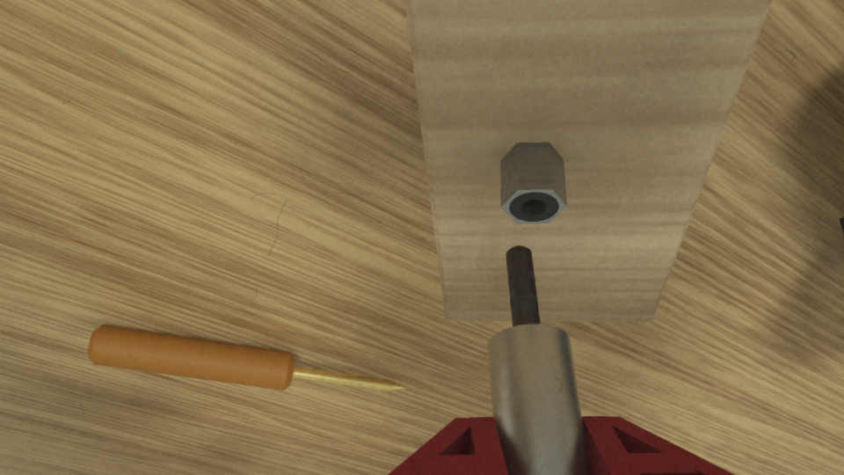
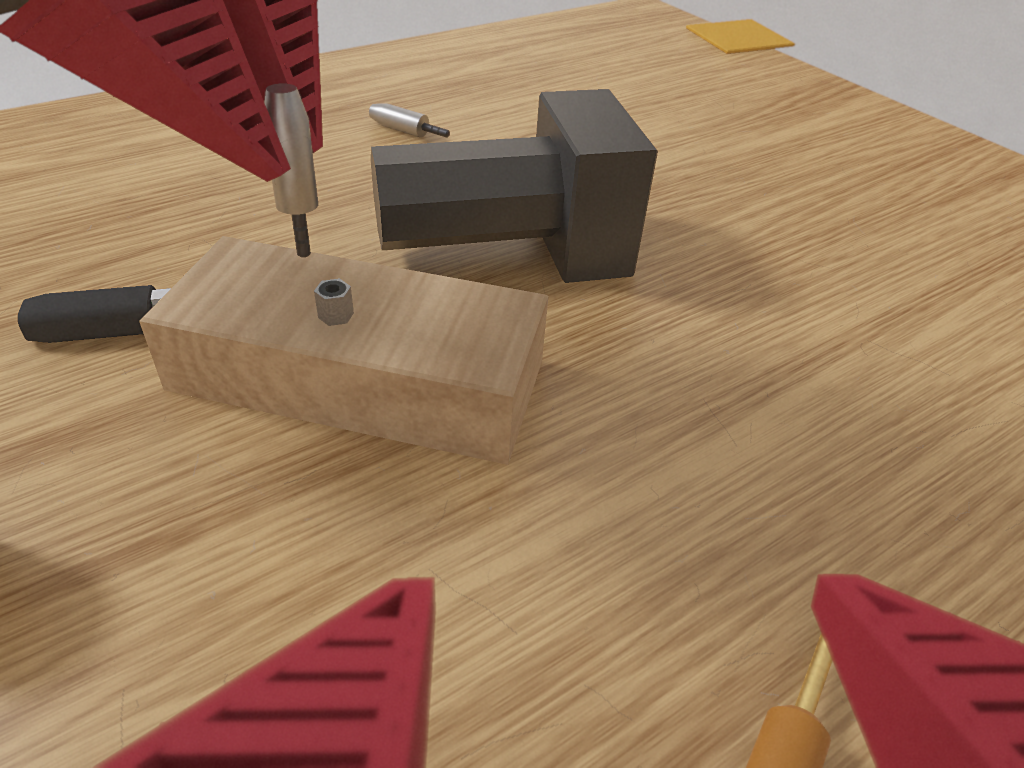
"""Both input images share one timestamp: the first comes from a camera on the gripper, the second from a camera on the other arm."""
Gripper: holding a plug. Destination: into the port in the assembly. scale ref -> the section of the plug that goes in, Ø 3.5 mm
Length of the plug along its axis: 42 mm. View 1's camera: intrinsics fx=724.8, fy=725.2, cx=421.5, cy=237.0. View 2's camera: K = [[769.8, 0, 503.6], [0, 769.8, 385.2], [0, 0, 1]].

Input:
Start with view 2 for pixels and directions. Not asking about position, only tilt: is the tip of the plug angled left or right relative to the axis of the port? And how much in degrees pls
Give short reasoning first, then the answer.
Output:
Tip at (304, 255)
30 mm back along its center line: (288, 141)
If it were straight, that would be at (286, 145)
The difference has a component of 2.3 px right
At about 4.44 px/mm, that's 2.3 / 4.44 = 0.5 mm
Its tail end leans asin(0.5 / 30) = 1° that way, so its tip points left
So: Left, 1°
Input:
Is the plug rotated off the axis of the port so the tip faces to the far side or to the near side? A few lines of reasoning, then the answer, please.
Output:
If it were straight, the plug would be seen about 57° from end-on
It's seen about 61° from end-on
Its tail end leans 61 - 57 = 4° to the far side, so its tip points to the near side
So: Near side
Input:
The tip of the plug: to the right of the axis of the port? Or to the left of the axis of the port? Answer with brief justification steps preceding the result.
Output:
Tip at (304, 255), port at (332, 288)
Gap along the axis ≈ 11.2 mm
Pushed straight in, it lands at (309, 290)
Its miss has a component of 22.8 px left
Scale that way ≈ 3.82 px/mm
Offset = 22.8 / 3.82 = 6.0 mm
So: Left
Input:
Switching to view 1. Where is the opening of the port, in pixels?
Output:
(533, 207)
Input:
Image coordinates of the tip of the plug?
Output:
(518, 250)
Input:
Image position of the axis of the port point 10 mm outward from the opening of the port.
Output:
(536, 263)
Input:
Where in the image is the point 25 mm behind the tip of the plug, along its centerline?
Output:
(538, 429)
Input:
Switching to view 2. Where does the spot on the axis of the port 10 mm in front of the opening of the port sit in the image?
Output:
(328, 257)
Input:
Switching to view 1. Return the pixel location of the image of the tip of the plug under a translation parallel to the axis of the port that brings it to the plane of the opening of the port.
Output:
(516, 185)
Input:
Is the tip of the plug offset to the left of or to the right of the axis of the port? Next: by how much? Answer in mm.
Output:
Left, 2.4 mm
